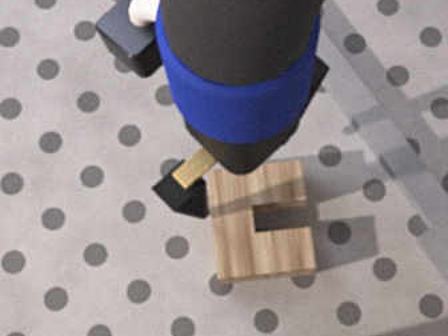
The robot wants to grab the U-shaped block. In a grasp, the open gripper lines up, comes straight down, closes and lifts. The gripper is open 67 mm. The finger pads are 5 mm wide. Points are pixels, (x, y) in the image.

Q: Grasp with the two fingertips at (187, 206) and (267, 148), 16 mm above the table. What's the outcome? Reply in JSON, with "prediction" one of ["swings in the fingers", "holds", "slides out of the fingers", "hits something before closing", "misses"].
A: {"prediction": "slides out of the fingers"}
